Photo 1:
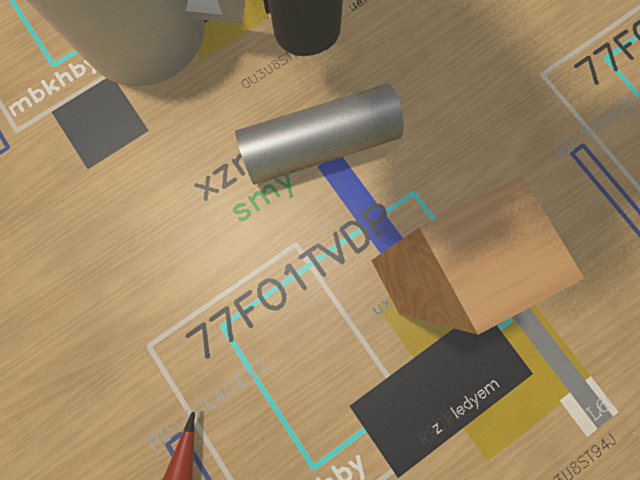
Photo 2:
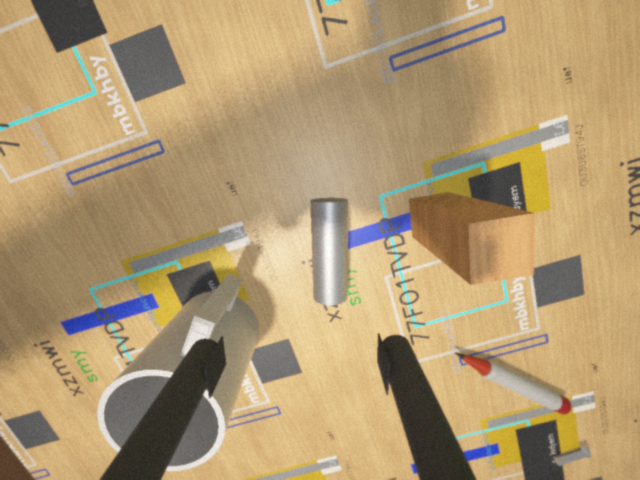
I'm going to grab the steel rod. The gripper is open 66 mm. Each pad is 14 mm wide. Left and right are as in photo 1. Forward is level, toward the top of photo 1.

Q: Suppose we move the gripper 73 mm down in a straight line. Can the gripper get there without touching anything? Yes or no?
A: Yes
